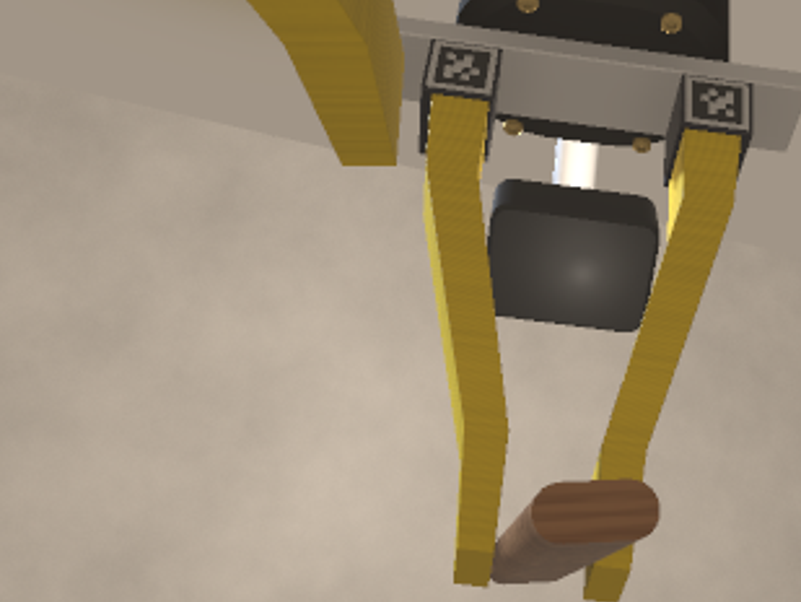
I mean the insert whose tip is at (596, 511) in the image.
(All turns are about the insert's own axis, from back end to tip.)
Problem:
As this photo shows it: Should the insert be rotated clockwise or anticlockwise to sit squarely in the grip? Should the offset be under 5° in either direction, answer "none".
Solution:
Clockwise
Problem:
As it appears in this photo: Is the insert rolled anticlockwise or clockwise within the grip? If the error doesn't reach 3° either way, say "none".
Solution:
Anticlockwise
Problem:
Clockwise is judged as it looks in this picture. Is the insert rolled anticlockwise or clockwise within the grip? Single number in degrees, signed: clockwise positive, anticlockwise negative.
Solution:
-10
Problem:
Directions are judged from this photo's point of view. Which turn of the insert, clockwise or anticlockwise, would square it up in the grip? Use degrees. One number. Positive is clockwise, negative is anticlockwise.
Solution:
10
